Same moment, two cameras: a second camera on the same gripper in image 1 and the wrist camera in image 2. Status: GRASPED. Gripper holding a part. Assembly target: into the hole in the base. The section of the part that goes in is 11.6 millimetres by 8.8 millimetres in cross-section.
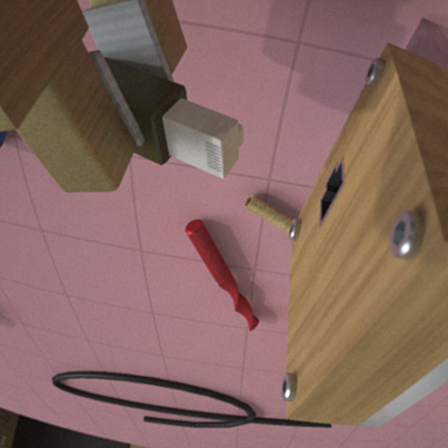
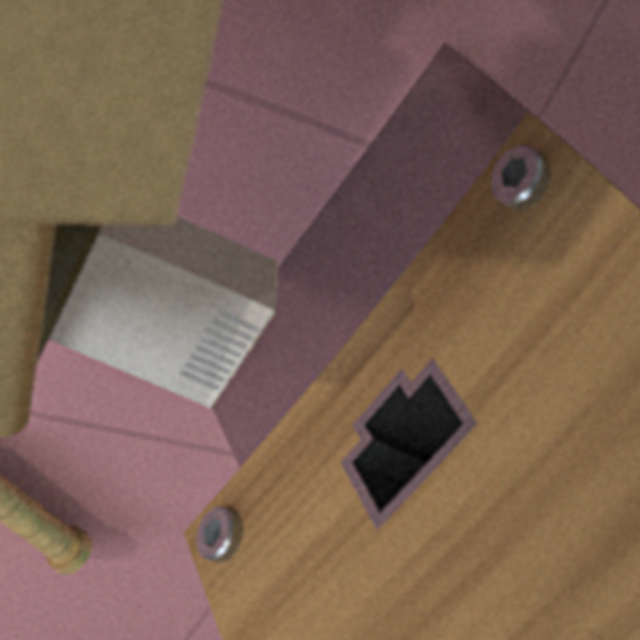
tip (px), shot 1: (231, 150)
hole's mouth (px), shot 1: (331, 192)
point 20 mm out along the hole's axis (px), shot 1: (244, 166)
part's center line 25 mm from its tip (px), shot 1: (140, 112)
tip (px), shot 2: (246, 336)
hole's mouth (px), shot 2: (406, 443)
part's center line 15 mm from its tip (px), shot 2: (77, 263)
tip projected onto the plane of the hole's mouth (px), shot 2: (426, 421)
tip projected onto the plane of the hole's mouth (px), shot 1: (336, 182)
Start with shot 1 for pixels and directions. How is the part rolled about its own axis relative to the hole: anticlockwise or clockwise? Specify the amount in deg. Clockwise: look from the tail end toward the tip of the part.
clockwise, 12.6°
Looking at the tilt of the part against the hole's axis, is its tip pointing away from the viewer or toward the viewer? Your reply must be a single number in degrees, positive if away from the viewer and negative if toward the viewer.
-22.2
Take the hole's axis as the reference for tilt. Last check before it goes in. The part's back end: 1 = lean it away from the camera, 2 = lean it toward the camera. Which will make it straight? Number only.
2
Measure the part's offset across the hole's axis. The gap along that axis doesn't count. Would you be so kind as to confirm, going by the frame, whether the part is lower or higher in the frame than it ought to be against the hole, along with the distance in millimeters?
Higher, 2 mm
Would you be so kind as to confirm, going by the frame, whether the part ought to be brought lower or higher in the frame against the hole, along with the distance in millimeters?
Lower, 2 mm
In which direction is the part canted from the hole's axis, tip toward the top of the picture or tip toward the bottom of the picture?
down
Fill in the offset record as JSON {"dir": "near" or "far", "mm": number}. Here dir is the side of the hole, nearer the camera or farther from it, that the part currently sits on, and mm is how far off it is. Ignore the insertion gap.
{"dir": "near", "mm": 2}
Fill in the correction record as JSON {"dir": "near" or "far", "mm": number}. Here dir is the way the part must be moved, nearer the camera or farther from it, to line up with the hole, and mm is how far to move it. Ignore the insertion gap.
{"dir": "far", "mm": 2}
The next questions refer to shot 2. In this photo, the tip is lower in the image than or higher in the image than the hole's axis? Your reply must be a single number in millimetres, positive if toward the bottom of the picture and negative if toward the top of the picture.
-3
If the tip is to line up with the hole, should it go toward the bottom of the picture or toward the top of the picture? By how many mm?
down, 3 mm
